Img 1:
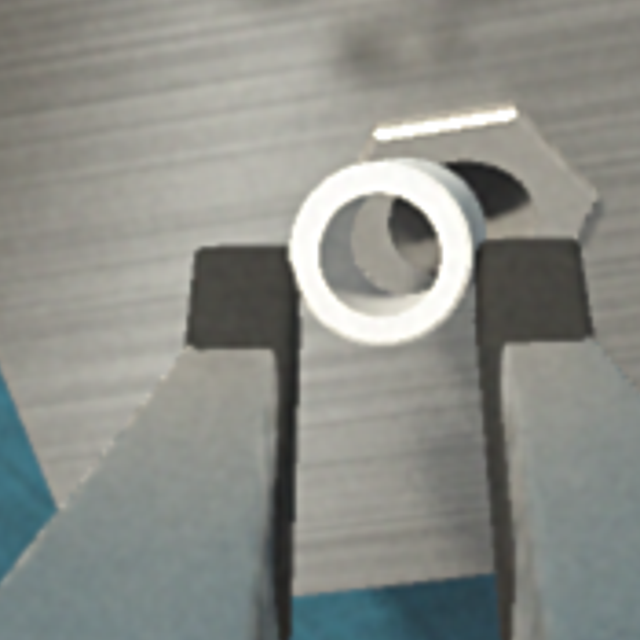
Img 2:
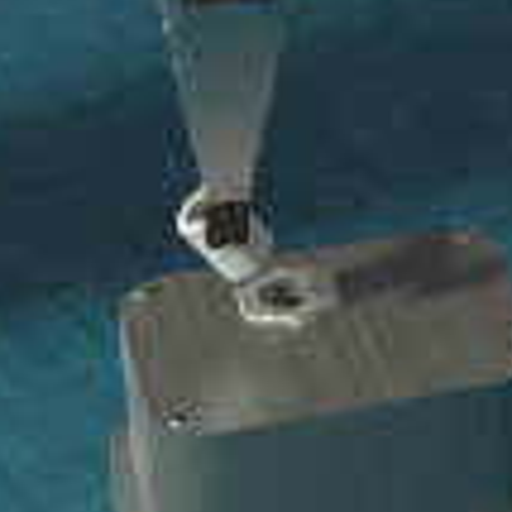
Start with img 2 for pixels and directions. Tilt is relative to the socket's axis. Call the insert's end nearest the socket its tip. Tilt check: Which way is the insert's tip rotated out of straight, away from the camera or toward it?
The tip is rotated 8.5° away from the camera.

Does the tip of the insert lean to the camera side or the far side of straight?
It leans to the far side, by 8.5°.

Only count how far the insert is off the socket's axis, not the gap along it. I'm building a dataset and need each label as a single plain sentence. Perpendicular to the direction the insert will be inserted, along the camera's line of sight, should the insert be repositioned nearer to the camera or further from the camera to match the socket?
It should be repositioned further from the camera.

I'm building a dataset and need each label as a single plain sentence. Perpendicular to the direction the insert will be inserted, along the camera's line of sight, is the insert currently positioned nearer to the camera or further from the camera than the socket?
It is positioned nearer to the camera.

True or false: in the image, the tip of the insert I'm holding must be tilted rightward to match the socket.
False

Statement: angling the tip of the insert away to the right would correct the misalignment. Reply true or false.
false

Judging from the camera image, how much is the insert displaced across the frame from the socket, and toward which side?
7 mm toward the left
